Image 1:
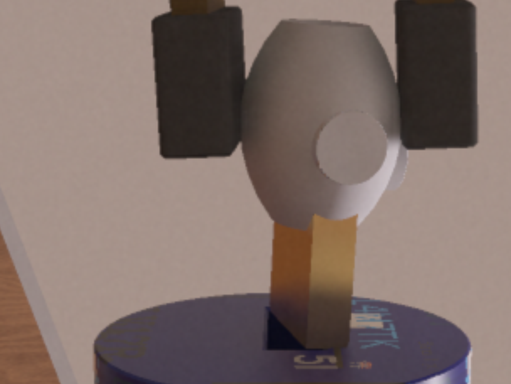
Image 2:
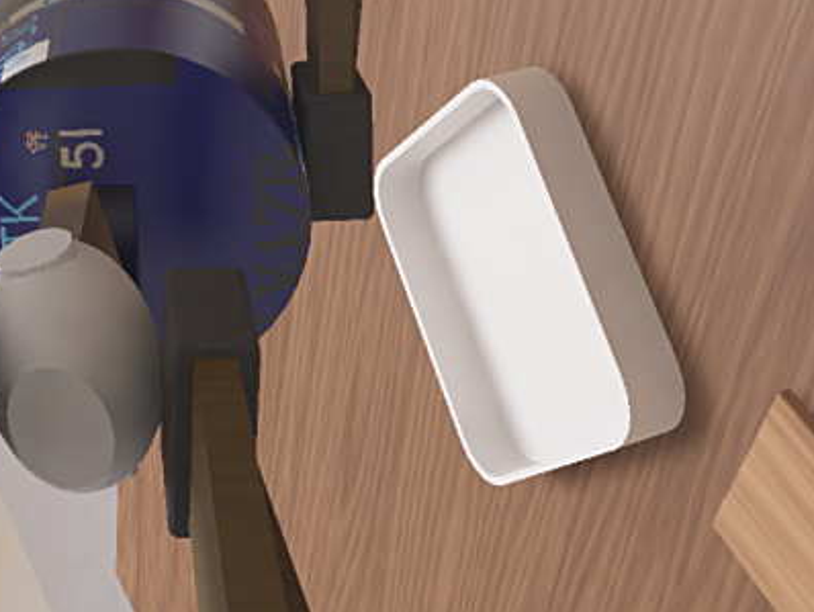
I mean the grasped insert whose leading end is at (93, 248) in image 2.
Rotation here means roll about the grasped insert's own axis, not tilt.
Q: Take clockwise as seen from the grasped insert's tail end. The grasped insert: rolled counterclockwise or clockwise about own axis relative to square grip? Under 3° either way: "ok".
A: Counterclockwise
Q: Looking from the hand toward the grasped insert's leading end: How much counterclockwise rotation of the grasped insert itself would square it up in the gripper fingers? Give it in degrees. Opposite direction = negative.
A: -18
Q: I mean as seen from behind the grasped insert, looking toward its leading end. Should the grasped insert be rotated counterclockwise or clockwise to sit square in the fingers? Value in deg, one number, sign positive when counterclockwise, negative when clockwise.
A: -18
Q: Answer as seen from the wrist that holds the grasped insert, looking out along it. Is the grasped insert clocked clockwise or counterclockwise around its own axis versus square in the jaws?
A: Counterclockwise
